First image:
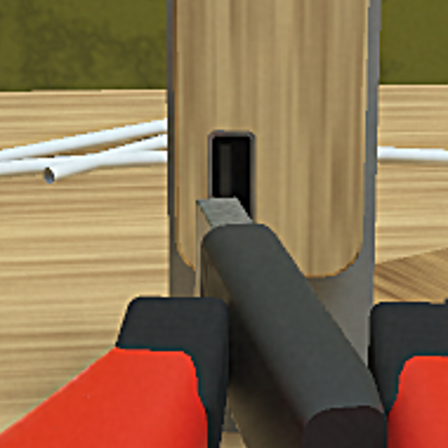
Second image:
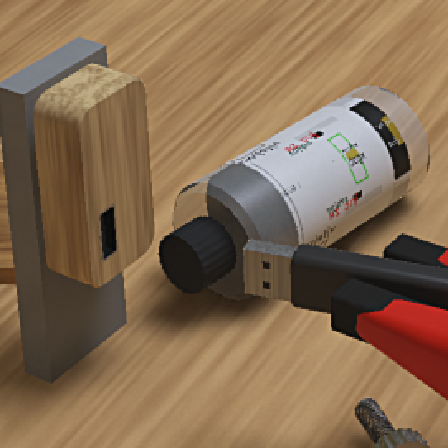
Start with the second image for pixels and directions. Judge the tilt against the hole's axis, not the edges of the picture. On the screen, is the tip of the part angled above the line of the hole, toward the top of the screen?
No
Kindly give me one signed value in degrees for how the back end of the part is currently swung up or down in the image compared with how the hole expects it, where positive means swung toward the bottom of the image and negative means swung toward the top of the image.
-9°
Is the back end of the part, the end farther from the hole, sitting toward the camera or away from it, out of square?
Away from it
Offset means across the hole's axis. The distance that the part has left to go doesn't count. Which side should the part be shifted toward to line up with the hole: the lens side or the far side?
the far side
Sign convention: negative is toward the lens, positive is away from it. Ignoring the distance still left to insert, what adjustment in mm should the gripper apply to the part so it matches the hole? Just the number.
2
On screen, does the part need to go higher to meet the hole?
No
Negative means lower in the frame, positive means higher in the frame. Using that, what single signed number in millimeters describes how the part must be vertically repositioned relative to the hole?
-4 mm
